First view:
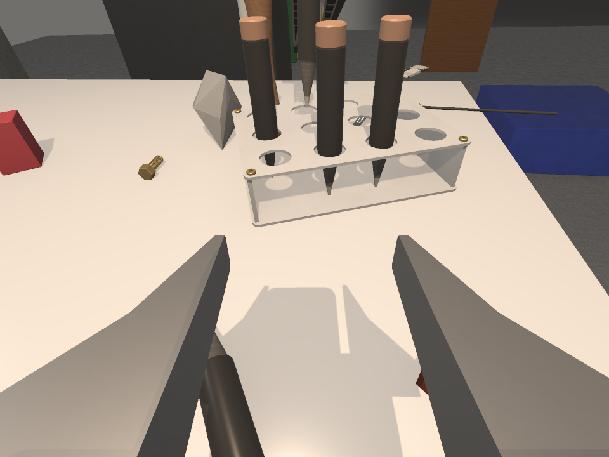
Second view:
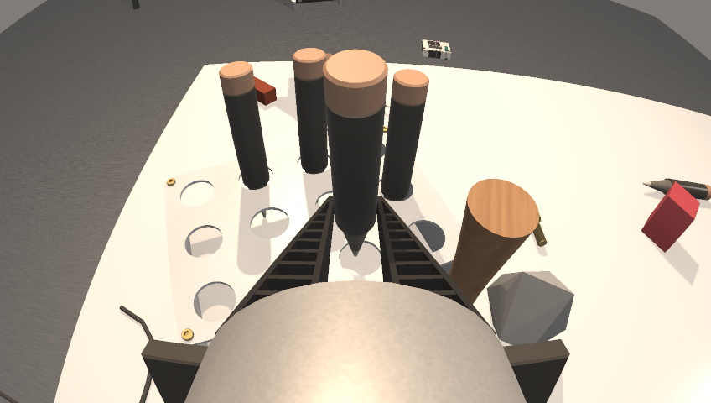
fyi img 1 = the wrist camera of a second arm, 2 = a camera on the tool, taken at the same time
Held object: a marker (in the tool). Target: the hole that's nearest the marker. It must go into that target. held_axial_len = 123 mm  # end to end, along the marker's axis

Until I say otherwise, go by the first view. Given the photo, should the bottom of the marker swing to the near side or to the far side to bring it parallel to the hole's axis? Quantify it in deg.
Far side, 8°
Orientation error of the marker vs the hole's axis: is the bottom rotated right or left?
Left
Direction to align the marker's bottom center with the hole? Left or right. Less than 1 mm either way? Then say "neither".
Left
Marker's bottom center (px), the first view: [306, 107]
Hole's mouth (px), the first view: [304, 109]
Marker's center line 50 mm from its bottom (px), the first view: [308, 46]
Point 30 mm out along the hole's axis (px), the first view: [302, 75]
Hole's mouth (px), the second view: [360, 257]
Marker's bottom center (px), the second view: [355, 255]
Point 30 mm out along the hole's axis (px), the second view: [363, 223]
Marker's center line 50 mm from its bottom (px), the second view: [355, 205]
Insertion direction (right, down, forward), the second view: [-0.03, 0.67, 0.74]
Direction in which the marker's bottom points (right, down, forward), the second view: [0.00, 0.55, 0.83]
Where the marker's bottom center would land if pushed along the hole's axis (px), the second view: [355, 257]
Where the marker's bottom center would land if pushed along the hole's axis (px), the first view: [307, 109]
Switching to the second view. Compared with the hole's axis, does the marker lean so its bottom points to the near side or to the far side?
Far side
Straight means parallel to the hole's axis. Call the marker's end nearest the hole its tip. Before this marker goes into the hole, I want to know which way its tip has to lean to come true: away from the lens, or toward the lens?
Toward the lens
